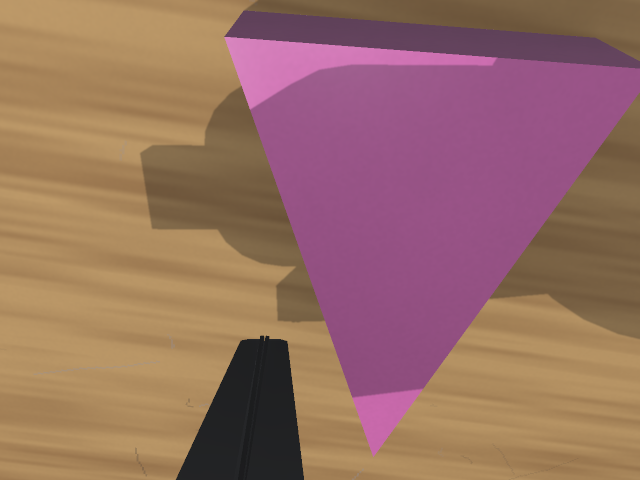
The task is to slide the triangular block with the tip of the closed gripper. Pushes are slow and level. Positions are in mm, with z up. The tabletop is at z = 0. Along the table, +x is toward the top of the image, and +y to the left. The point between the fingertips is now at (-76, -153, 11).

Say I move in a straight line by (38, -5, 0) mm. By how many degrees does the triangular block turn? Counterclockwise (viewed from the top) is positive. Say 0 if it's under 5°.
-12

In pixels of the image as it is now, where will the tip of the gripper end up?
(286, 139)

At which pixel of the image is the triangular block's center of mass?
(405, 196)
